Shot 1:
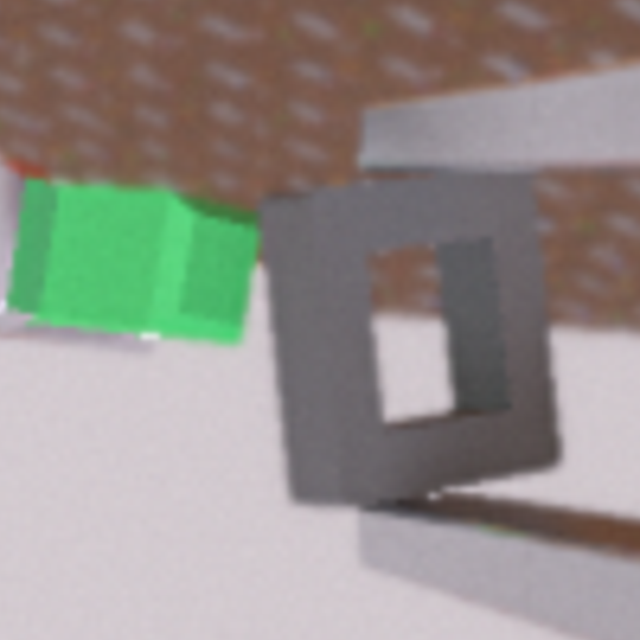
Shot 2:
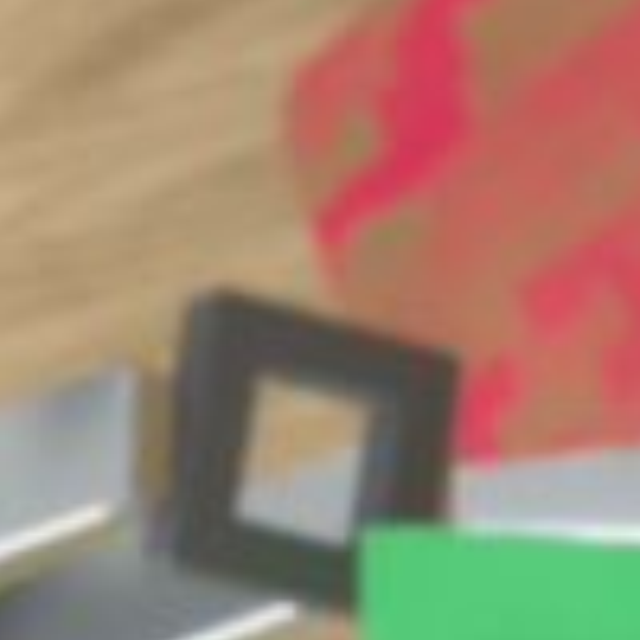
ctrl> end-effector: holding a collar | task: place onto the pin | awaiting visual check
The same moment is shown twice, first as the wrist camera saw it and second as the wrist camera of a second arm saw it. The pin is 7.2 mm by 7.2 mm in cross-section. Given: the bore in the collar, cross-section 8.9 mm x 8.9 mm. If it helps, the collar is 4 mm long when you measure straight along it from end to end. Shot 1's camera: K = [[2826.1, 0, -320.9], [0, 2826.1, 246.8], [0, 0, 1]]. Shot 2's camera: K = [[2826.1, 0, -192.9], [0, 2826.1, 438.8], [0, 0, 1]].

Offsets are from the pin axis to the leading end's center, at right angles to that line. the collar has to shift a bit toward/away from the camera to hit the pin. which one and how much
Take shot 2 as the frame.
away, 2 mm
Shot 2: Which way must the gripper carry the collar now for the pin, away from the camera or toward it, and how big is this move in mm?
Away from the camera, 2 mm.
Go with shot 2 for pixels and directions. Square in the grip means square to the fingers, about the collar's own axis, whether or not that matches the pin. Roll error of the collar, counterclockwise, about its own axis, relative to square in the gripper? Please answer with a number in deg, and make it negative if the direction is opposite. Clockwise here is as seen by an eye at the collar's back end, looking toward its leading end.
+4
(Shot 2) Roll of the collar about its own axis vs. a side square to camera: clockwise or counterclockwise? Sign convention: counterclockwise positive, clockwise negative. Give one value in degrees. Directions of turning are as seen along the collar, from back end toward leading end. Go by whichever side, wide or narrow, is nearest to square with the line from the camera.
+25
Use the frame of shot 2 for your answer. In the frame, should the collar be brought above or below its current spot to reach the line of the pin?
Below
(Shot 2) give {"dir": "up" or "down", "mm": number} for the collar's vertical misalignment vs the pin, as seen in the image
{"dir": "up", "mm": 7}
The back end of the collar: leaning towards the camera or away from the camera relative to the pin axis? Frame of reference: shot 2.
away
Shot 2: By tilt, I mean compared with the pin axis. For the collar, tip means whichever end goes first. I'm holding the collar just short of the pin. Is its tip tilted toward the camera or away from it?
Toward the camera.
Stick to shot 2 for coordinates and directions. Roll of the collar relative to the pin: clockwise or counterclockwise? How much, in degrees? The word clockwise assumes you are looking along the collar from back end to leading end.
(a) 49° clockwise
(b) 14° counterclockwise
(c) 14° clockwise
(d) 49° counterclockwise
b
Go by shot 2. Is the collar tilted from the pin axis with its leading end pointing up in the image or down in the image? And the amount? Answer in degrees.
up, 6°
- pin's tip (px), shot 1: (220, 271)
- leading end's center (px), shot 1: (382, 334)
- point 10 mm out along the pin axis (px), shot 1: (374, 285)
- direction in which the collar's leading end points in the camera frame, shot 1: [-0.52, 0.06, 0.85]
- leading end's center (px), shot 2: (321, 457)
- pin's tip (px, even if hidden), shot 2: (404, 591)
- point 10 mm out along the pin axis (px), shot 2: (299, 583)
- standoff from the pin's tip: 5 mm
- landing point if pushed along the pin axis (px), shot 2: (376, 457)
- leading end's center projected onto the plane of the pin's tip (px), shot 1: (306, 326)
